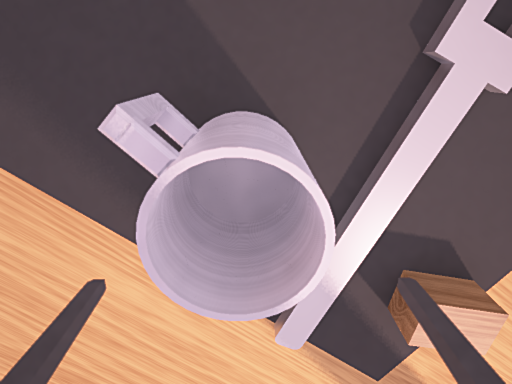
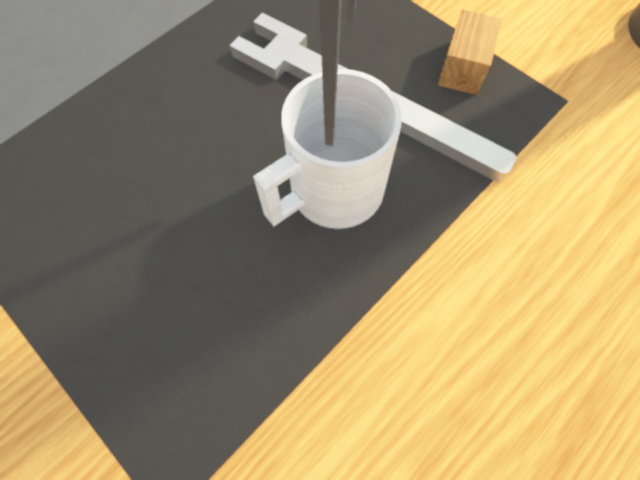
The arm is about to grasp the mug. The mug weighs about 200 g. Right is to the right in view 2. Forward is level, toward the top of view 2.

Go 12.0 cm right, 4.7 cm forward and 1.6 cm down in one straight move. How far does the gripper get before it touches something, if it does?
All the way
